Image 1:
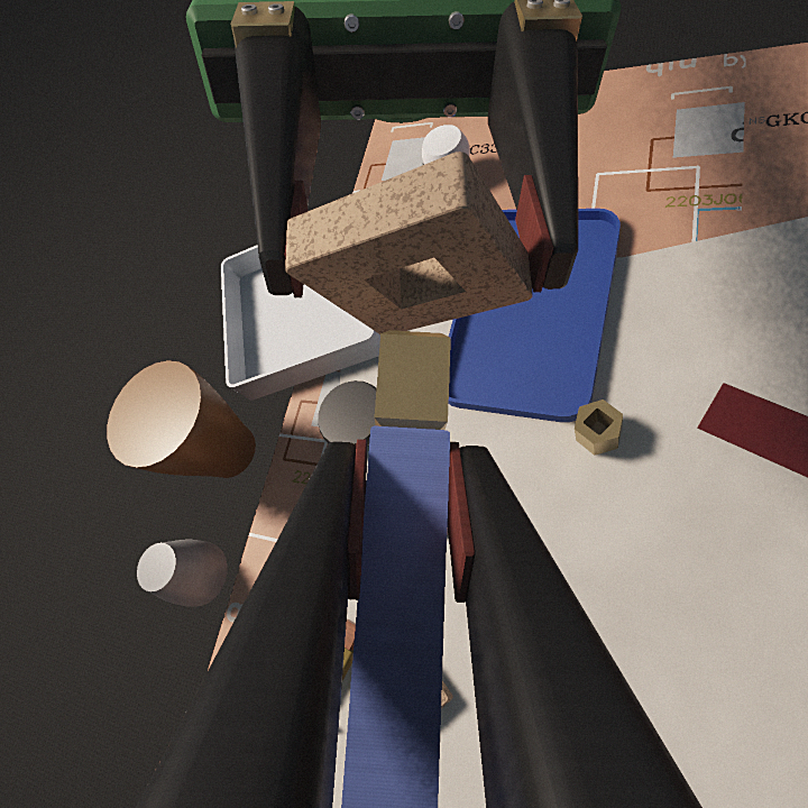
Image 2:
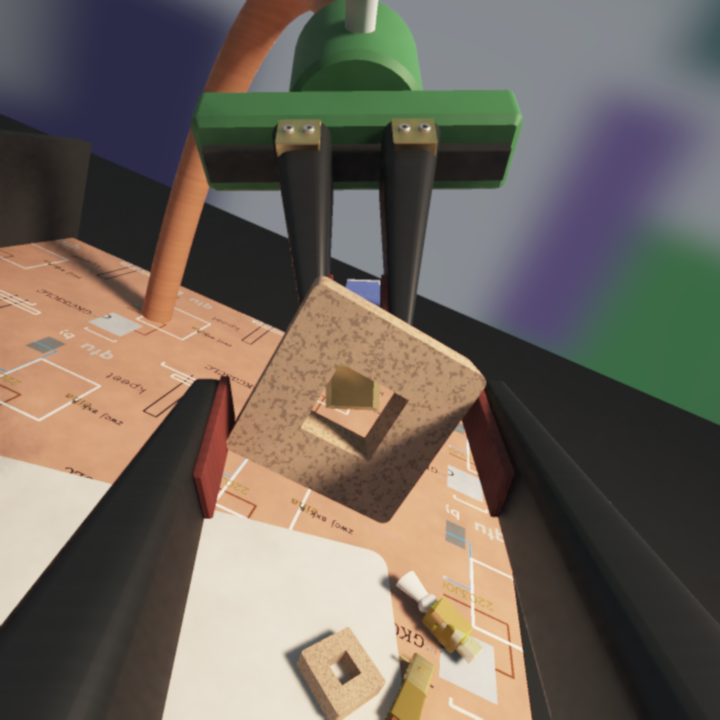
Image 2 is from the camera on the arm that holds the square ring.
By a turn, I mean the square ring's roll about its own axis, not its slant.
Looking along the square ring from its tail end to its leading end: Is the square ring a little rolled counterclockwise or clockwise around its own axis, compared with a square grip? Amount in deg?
29° clockwise

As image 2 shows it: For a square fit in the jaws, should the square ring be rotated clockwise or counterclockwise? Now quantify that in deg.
29° counterclockwise

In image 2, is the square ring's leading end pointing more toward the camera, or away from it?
away

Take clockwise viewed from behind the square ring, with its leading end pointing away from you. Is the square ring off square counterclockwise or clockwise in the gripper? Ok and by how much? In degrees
29° clockwise

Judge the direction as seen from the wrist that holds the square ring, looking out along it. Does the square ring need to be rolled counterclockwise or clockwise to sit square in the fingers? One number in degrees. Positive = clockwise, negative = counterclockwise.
-29
